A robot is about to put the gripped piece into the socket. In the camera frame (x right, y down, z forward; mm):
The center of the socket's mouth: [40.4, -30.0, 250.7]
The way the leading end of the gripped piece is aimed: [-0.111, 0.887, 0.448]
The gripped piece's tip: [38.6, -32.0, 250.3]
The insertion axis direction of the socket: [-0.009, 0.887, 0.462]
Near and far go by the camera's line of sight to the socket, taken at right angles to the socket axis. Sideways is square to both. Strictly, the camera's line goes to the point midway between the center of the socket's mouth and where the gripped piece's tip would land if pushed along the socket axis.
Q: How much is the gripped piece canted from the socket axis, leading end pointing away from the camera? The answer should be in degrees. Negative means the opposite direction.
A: -2
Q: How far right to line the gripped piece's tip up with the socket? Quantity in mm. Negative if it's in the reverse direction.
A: 1.8
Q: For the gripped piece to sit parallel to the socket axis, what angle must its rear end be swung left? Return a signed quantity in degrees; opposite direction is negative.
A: 6
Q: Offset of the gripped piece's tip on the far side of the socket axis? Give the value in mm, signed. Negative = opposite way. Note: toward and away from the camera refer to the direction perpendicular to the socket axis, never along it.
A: 0.2
